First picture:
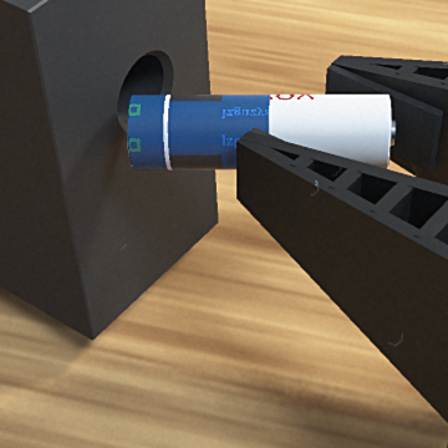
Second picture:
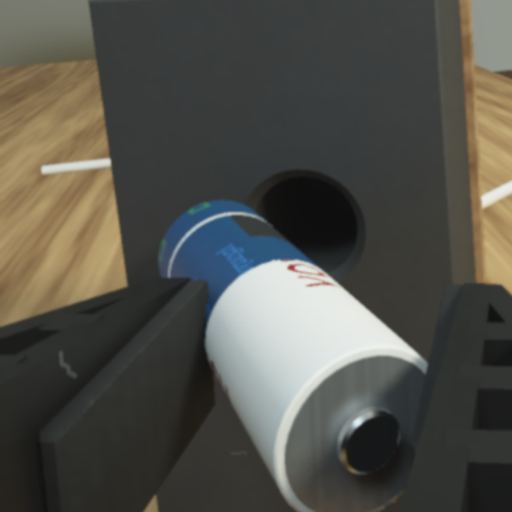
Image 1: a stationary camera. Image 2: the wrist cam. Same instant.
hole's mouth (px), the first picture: (146,92)
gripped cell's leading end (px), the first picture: (131,132)
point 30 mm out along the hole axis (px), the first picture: (266,149)
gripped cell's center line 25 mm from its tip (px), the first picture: (259,132)
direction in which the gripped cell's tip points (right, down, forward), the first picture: [-1.00, -0.01, 0.05]
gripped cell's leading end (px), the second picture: (215,252)
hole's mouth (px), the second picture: (302,231)
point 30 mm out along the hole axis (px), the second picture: (220,337)
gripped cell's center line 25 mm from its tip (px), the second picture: (271,320)
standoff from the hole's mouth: 5 mm
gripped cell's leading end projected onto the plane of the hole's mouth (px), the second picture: (229,238)
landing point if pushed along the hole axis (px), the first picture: (112,123)
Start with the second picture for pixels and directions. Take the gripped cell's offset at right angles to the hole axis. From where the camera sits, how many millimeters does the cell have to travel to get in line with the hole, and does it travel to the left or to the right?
10 mm, to the right
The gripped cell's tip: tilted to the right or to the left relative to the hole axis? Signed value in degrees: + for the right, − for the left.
-34
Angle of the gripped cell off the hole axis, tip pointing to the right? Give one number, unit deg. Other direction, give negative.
-34
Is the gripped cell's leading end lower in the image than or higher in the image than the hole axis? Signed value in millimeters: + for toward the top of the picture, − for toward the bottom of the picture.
-1
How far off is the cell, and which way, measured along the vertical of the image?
1 mm toward the bottom
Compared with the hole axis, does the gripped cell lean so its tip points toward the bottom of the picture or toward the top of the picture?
down
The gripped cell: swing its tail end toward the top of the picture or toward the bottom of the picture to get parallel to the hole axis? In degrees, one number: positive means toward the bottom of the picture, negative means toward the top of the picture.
2
